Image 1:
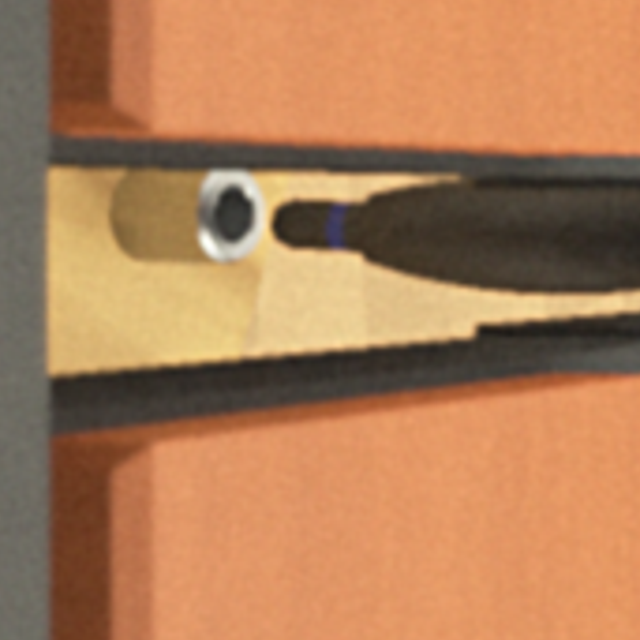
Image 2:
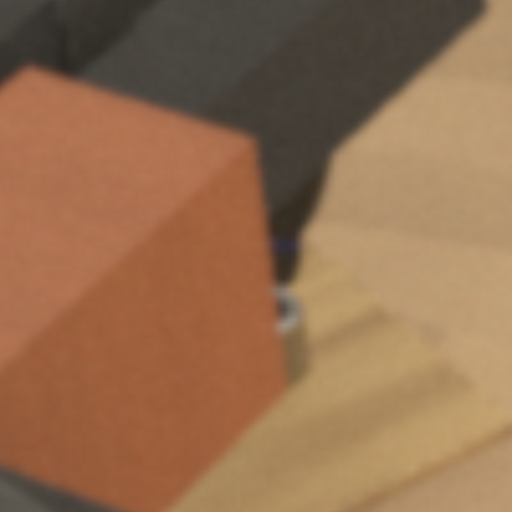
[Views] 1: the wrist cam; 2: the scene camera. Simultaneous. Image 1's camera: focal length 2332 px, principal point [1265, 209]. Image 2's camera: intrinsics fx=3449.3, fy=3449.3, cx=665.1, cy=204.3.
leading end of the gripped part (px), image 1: [277, 222]
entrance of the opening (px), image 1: [235, 214]
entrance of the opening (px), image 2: [267, 307]
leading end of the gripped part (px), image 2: [279, 282]
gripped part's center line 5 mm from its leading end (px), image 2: [283, 237]
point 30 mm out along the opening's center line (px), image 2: [232, 59]
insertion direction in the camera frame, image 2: [0.04, 0.80, 0.59]
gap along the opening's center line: 2 mm
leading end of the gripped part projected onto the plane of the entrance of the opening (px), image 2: [281, 300]
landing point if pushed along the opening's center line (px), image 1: [250, 222]
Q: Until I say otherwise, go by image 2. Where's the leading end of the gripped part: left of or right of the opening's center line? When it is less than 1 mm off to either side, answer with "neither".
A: right
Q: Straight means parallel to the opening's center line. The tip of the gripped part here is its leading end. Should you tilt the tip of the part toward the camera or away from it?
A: away
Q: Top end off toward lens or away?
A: away
